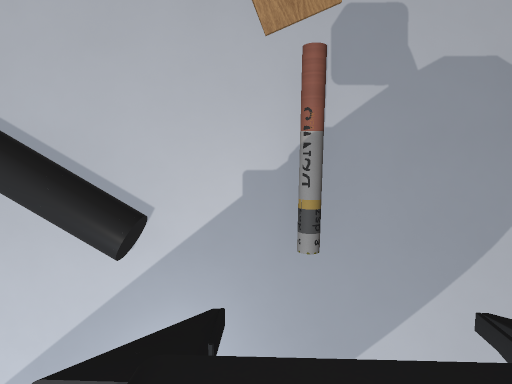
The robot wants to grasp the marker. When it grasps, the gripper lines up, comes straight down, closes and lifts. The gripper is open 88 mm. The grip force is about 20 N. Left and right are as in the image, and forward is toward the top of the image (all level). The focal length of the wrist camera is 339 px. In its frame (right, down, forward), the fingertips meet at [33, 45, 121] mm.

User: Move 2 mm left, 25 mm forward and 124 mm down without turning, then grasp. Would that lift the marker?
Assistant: Yes

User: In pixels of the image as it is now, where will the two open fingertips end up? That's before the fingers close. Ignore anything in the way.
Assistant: [246, 200] and [371, 200]
